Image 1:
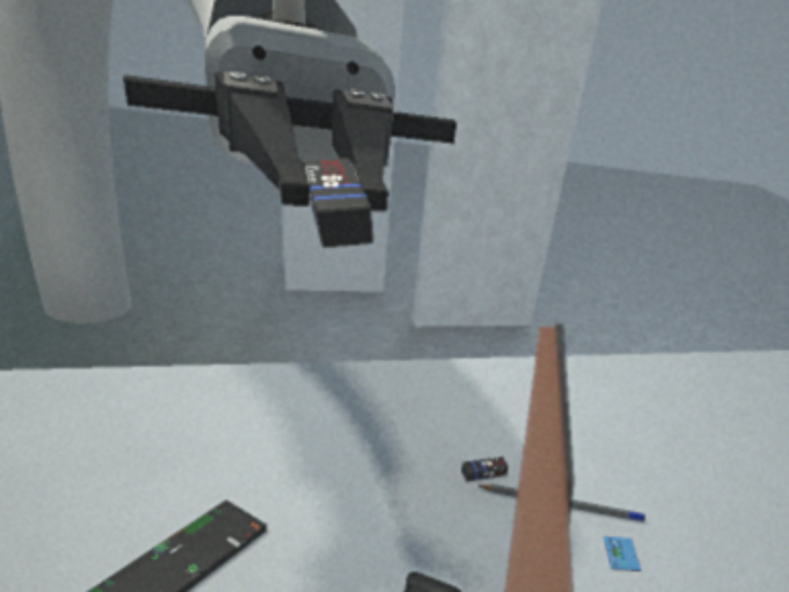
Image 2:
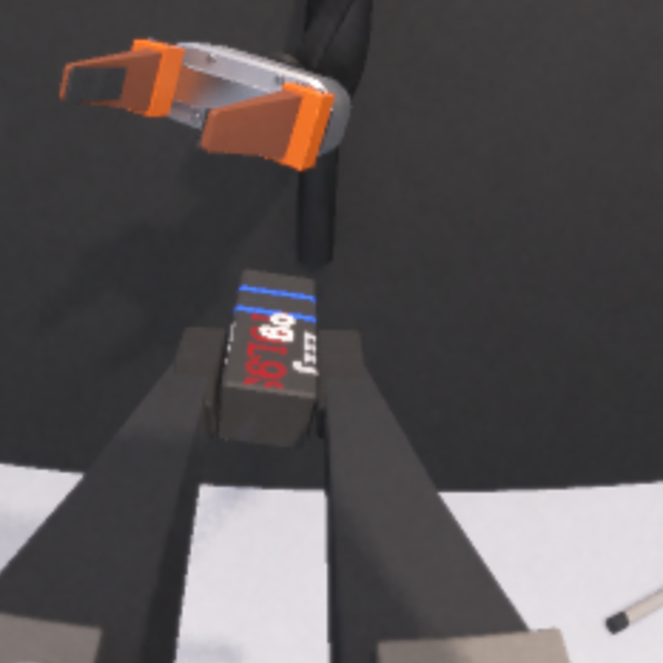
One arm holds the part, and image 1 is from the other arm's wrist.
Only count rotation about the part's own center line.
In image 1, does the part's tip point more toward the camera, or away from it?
Toward
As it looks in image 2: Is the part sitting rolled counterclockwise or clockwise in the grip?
Clockwise
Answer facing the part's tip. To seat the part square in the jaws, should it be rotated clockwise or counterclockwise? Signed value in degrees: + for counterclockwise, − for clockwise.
-8
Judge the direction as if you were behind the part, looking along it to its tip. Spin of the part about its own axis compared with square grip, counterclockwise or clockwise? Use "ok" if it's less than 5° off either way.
Clockwise
